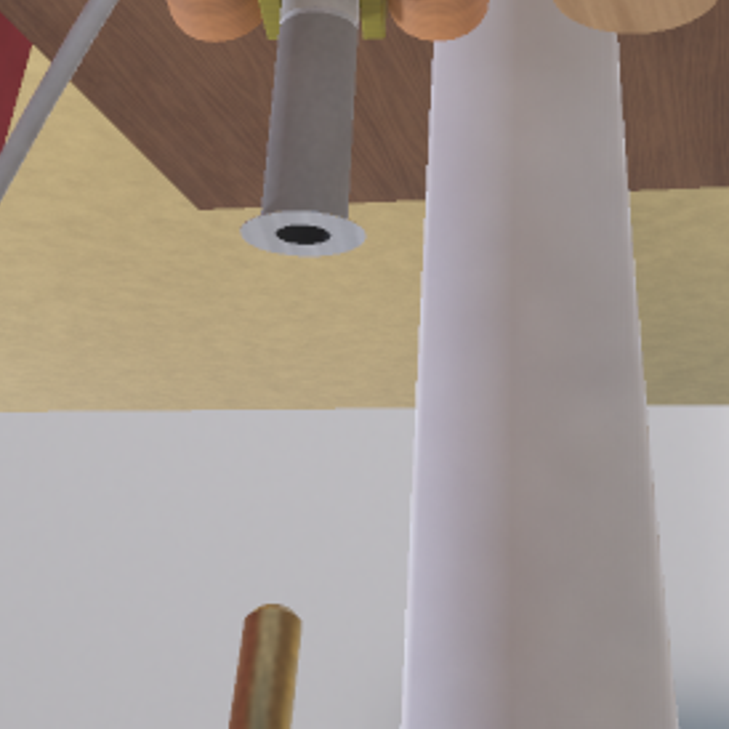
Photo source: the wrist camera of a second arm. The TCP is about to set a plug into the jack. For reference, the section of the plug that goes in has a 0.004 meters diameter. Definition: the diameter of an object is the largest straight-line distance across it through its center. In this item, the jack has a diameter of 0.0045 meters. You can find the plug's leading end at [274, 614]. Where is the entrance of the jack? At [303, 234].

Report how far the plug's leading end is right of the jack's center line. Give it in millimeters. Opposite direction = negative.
0.0

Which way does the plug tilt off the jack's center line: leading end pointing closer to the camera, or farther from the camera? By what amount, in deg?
Farther, 21 degrees

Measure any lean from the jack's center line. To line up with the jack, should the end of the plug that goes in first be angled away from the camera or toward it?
toward

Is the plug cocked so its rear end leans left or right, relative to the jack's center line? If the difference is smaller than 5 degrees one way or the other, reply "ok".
ok
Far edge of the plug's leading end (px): [273, 623]
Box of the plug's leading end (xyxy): [254, 603, 294, 624]
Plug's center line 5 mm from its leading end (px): [264, 693]
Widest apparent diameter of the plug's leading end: 41 px
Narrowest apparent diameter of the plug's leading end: 20 px
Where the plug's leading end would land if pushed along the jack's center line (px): [303, 234]
